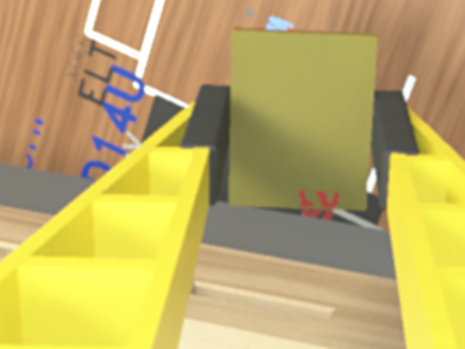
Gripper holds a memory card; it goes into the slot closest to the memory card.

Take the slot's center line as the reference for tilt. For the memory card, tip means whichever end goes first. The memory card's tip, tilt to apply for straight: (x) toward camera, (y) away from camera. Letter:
x
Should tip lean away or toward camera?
toward
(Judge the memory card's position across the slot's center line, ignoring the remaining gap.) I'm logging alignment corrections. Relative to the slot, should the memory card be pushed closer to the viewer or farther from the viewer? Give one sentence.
It should be pushed closer to the viewer.
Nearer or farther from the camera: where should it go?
nearer
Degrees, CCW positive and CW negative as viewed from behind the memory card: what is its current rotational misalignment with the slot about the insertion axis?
19°
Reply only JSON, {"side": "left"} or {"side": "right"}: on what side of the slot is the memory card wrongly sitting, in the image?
{"side": "right"}
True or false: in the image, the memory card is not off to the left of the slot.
True
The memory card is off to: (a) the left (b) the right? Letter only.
b
